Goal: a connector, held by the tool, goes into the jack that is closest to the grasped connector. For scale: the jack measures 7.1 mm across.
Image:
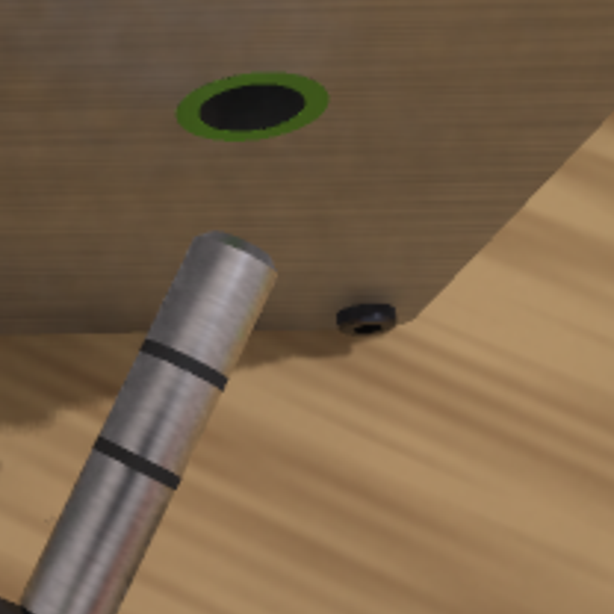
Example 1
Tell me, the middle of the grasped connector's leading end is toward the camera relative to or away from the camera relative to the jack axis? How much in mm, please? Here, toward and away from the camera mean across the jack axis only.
Away, 7 mm
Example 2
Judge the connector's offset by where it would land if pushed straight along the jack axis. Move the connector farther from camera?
No
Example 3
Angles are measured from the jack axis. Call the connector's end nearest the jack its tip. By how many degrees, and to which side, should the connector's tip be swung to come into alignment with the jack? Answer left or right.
30 degrees, left
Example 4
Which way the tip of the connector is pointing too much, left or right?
It points too much to the right.
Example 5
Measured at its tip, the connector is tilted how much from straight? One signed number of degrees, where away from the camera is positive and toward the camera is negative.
-8°
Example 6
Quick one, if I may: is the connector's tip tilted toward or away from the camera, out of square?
Toward
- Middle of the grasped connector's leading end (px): x=241, y=245
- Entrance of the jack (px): x=251, y=108
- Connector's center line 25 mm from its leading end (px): x=86, y=568
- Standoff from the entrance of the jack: 7 mm
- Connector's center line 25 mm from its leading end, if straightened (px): x=278, y=612
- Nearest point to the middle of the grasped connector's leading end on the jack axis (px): x=262, y=207
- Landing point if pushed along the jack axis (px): x=231, y=151
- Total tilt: 31°
